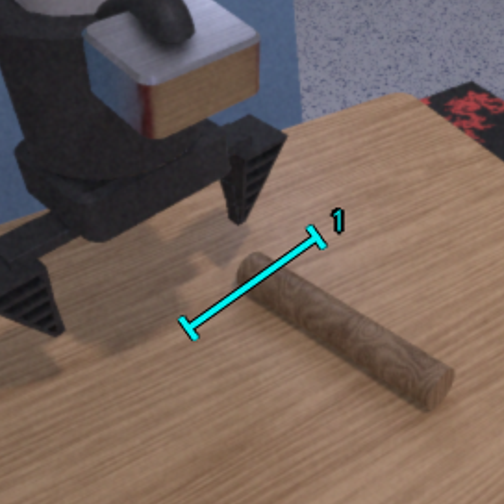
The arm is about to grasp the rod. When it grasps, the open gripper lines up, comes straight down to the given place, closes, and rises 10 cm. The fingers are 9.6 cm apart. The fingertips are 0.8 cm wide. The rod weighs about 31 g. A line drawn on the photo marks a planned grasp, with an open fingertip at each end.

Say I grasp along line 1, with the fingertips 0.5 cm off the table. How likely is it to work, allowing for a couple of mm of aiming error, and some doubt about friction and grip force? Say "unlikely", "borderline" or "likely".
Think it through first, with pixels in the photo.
Open fingertips: (188, 328) and (316, 237)
Way in: clear.
The fingers overlap it by 1.7 cm from their tips.
Width at the pads: 2.1 cm
Once gripped, the pads press on it head-on.
Weight: about 31 g
Center of mass: (338, 324), 6.5 cm horizontally from the middle of where it's gripped
The pads can hold that.
Answer: likely
